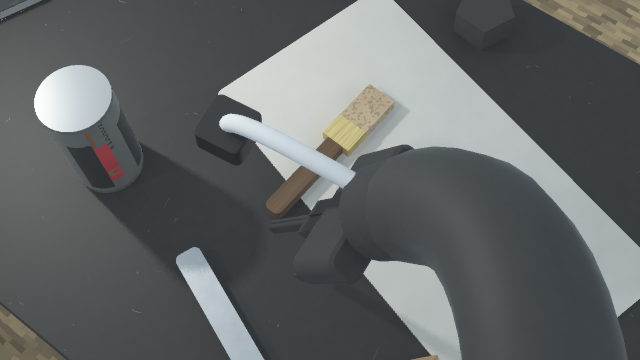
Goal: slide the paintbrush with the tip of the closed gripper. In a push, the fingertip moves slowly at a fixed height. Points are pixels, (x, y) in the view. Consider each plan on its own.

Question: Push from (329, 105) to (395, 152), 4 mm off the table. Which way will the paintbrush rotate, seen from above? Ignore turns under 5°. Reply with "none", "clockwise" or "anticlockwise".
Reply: clockwise

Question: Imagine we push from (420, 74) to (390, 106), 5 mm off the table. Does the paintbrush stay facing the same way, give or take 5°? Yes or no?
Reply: Yes

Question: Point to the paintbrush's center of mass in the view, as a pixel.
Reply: (334, 145)

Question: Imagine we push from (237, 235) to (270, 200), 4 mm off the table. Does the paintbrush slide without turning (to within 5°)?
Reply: Yes

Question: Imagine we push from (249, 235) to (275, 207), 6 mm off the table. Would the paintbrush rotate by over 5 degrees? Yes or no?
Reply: No

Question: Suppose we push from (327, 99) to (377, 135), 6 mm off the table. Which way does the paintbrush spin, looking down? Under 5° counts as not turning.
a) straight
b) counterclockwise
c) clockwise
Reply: c

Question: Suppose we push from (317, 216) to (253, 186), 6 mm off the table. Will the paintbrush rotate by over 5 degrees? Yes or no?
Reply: Yes

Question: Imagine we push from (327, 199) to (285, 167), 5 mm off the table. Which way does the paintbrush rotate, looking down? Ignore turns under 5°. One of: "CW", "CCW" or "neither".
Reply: CW

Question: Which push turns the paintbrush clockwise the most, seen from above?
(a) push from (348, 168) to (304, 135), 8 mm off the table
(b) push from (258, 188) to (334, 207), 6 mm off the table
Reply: (a)

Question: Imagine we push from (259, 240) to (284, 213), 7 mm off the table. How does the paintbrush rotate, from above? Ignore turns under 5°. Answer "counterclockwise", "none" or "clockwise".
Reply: none
